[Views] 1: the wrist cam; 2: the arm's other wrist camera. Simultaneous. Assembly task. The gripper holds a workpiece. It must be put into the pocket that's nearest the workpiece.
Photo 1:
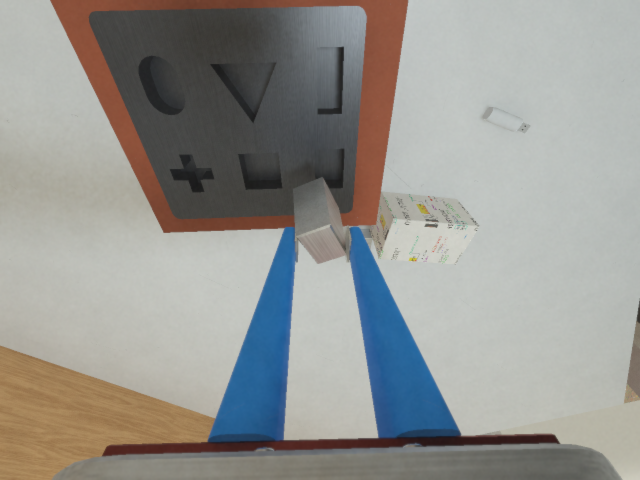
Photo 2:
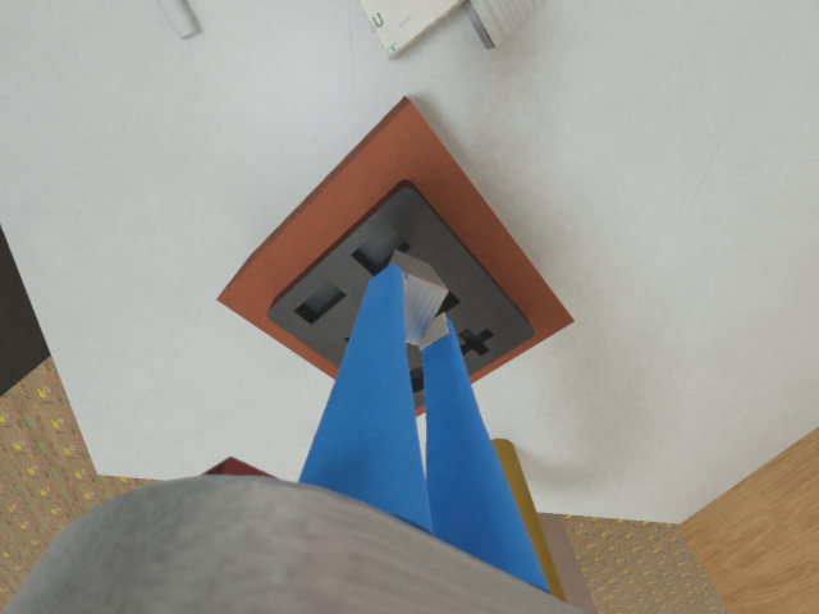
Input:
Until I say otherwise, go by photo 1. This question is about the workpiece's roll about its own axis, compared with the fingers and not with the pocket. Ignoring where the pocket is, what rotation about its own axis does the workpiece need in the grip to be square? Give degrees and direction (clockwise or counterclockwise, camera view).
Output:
23.8° clockwise
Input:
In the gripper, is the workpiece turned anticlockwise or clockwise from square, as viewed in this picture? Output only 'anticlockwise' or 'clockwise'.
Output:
anticlockwise
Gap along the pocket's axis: 31.5 mm
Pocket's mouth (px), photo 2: (380, 251)
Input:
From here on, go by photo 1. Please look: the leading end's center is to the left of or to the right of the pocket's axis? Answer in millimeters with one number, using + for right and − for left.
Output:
-11.1
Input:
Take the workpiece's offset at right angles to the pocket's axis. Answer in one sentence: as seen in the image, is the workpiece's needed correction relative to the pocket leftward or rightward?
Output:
Its needed correction is rightward.
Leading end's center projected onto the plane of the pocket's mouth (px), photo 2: (398, 256)
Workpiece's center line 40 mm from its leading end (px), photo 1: (323, 243)
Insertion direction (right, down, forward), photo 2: [-0.05, -0.56, 0.83]
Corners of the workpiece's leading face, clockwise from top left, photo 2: (395, 251), (426, 264), (404, 308), (375, 297)
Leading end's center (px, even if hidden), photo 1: (316, 198)
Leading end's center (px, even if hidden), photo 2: (400, 281)
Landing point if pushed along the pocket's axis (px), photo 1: (315, 177)
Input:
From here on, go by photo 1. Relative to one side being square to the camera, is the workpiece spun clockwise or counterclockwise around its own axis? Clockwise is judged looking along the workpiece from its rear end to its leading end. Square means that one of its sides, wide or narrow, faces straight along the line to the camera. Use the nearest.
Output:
Counterclockwise
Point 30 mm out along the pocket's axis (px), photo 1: (332, 189)
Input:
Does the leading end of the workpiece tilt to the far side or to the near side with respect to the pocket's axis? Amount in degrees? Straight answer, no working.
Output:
Near side, 11.3°
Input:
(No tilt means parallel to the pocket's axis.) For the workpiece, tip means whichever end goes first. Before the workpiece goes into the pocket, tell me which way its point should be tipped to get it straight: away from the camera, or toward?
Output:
Away
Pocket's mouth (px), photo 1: (329, 169)
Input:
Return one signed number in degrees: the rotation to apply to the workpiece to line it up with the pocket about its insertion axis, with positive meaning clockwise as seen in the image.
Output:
22.6
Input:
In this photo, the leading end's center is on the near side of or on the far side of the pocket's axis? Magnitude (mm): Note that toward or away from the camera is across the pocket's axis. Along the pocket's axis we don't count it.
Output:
Far side, 4.8 mm
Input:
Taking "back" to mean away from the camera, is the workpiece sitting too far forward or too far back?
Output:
too far back
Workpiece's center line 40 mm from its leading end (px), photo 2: (412, 310)
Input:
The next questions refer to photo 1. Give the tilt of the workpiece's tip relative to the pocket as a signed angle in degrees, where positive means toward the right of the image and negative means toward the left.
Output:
-2.1°
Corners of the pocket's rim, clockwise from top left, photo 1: (314, 149), (344, 148), (342, 188), (315, 189)
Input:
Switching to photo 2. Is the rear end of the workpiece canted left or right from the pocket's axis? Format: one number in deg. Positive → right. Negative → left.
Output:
6.1
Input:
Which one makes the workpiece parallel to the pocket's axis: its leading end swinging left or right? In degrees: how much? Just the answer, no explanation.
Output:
Right, 6.1°
